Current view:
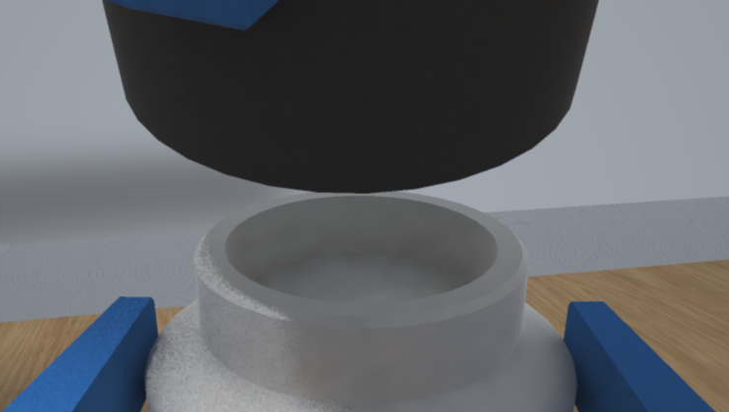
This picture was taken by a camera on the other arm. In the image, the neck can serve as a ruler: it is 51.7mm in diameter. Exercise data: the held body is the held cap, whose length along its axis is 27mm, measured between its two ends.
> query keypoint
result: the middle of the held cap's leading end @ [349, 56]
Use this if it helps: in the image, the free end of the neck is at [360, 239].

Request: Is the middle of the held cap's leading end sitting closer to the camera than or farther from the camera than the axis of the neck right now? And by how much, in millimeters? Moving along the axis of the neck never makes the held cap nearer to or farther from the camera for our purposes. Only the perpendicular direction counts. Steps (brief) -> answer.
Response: Leading end at [349, 56], neck at [360, 239]
Gap along the axis ≈ 29.1 mm
Pushed straight on, it lands at [349, 255]
Its miss has a component of 16.2 px closer to the camera
Scale that way ≈ 2.59 px/mm
Offset = 16.2 / 2.59 = 6.3 mm
So: 6.3 mm closer

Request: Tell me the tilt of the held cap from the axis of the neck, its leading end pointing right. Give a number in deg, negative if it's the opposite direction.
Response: 0

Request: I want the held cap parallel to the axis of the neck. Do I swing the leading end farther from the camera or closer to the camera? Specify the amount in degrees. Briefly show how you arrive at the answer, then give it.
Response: If it were straight, the held cap would be seen about 82° from end-on
It's seen about 62° from end-on
Its tail end leans 82 - 62 = 20° closer to the camera, so its leading end points farther from the camera
So: 20° closer
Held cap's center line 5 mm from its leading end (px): [349, 20]
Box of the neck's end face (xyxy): [200, 189, 521, 316]
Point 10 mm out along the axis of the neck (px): [361, 179]
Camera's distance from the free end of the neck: 10.9 cm
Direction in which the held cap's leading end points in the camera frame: [0.00, 0.74, 0.68]
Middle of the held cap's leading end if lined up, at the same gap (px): [362, 50]
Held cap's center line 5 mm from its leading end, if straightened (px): [349, 17]
